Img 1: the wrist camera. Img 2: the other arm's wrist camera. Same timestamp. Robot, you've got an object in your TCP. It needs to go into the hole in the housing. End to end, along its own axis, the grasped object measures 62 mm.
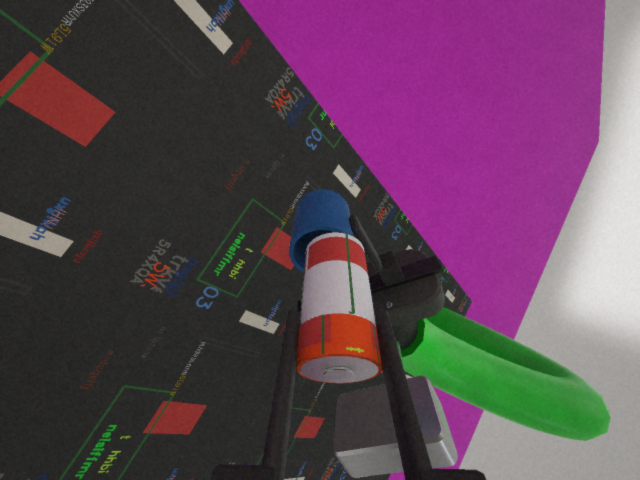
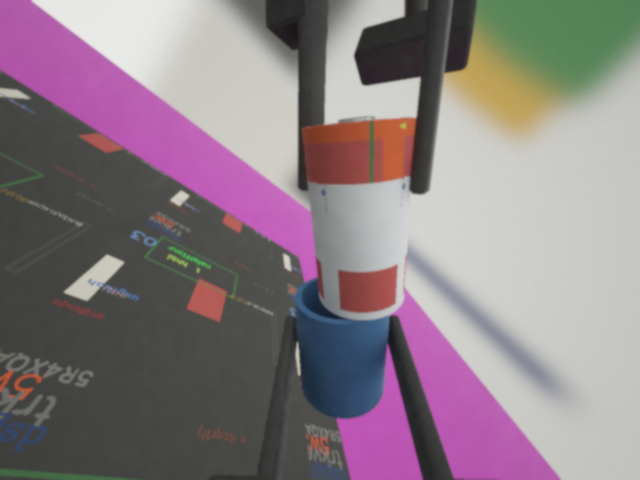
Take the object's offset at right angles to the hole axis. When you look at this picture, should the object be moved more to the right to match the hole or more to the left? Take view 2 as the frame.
left

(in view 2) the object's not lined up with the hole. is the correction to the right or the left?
to the left
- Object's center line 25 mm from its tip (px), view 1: [336, 291]
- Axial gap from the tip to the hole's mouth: 2.0 mm
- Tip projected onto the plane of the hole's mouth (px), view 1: [334, 251]

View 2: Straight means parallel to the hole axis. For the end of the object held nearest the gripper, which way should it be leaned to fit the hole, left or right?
right

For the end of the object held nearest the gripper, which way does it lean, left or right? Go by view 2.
left
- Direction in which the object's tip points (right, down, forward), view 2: [0.08, 0.91, 0.40]
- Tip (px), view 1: [334, 253]
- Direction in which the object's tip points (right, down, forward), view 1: [0.02, -0.70, 0.72]
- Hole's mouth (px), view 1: [322, 253]

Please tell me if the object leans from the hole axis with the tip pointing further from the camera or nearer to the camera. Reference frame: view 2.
Further
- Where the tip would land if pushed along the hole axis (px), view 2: [360, 296]
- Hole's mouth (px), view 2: [341, 294]
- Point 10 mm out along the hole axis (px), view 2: [341, 272]
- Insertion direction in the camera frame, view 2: [0.03, 0.95, 0.31]
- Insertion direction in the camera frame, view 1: [0.02, -0.61, 0.79]
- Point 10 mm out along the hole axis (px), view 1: [321, 265]
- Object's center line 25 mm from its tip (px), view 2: [359, 234]
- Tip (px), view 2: [360, 291]
